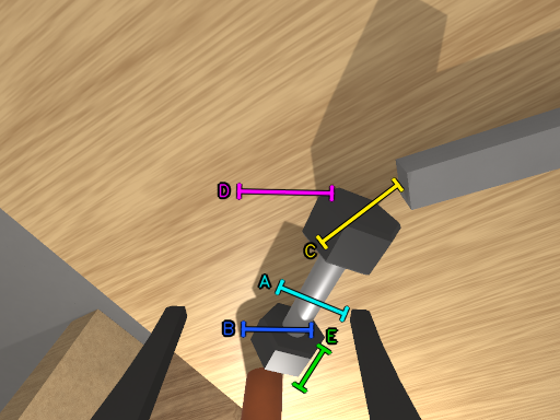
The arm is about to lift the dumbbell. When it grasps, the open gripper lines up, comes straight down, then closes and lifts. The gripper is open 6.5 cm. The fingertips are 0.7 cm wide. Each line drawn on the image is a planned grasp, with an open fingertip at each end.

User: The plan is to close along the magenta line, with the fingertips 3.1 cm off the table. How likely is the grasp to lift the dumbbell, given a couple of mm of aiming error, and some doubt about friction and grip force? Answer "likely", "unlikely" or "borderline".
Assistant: unlikely
